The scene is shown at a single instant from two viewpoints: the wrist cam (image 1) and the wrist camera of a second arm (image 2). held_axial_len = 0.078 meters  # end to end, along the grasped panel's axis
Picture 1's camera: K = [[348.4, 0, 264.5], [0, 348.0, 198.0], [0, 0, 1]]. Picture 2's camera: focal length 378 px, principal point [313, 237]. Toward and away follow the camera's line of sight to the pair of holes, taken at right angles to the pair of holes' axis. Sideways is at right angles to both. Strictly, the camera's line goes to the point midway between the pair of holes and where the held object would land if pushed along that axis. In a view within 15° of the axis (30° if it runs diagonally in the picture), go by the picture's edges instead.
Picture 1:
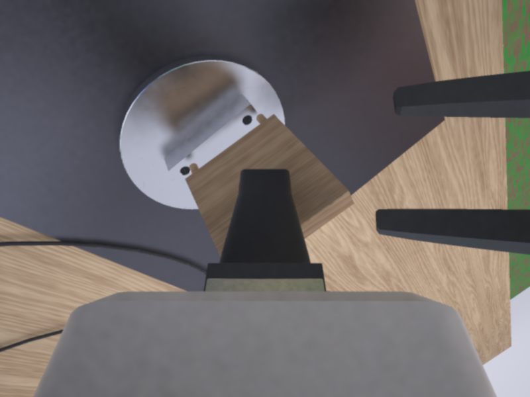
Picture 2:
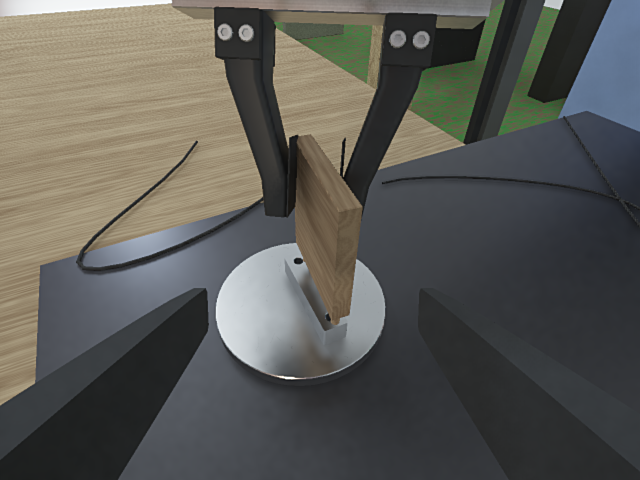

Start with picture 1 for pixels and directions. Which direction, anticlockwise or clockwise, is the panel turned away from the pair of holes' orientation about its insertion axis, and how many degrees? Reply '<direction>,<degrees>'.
clockwise,5
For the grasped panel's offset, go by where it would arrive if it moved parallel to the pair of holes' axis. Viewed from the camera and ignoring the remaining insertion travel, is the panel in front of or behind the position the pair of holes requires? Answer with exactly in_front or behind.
in_front
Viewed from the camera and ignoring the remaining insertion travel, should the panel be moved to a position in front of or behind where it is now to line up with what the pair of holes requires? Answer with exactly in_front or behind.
behind
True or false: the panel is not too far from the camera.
True
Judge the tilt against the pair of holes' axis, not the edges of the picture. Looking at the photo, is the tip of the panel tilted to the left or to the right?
To the left.
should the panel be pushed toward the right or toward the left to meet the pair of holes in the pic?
toward the left
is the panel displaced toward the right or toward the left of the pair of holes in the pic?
toward the right
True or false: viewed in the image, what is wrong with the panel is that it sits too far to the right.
True
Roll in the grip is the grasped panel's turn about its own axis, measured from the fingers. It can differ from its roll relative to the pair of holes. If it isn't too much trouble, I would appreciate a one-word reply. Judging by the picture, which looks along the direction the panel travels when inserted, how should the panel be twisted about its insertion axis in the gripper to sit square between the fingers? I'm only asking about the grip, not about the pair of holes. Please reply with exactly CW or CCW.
CW
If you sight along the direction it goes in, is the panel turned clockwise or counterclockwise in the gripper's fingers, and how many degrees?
Counterclockwise, 27 degrees
